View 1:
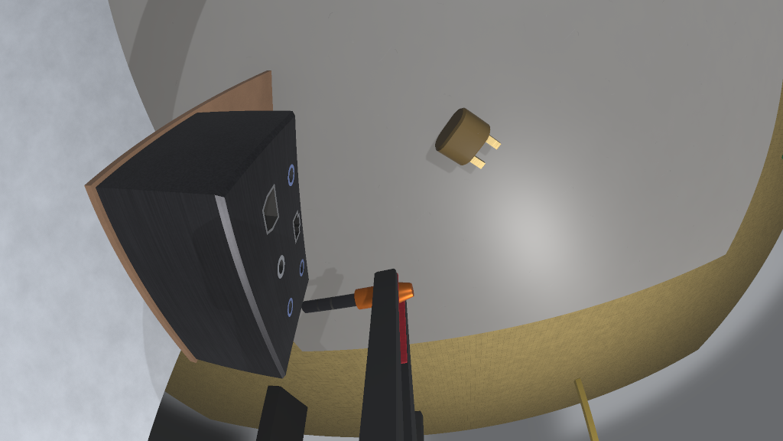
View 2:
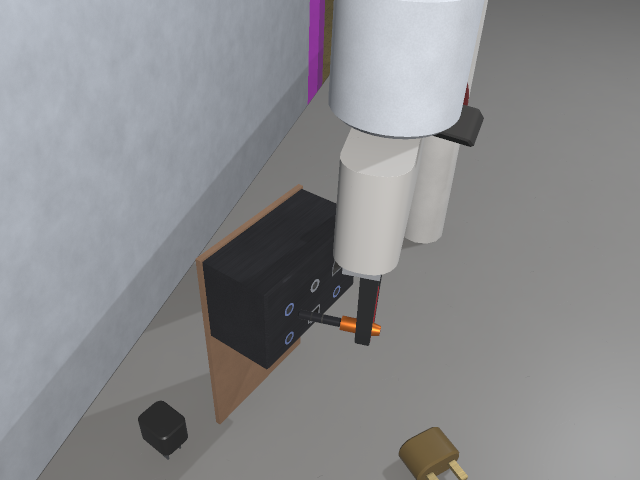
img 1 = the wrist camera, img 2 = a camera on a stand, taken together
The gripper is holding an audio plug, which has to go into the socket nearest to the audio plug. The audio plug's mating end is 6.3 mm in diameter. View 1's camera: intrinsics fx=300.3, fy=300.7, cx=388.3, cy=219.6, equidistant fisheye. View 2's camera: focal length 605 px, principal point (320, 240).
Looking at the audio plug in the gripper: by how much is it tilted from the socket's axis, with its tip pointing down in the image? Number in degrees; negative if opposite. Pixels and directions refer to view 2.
16

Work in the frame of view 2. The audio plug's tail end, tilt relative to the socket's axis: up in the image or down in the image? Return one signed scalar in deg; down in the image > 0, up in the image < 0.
-16

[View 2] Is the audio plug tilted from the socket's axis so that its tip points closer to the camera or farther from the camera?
Closer

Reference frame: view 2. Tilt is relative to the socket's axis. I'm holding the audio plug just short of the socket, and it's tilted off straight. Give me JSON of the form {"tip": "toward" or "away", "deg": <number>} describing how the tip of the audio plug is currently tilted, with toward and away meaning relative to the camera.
{"tip": "toward", "deg": 14}

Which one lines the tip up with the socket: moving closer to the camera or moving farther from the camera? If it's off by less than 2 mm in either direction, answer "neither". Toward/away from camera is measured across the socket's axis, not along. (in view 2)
neither
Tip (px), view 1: (303, 307)
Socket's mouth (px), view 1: (290, 307)
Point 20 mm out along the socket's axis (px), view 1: (328, 311)
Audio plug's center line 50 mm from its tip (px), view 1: (398, 292)
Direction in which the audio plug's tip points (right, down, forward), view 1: [-0.96, 0.22, 0.16]
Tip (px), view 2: (298, 313)
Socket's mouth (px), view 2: (289, 309)
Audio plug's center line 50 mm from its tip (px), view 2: (370, 328)
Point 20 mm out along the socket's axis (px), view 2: (312, 322)
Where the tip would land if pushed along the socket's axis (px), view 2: (290, 309)
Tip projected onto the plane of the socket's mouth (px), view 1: (290, 305)

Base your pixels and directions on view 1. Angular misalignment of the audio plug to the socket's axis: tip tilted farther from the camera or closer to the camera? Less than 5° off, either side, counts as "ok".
Farther

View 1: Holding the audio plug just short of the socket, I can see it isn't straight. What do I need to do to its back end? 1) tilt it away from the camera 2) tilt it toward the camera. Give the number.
1
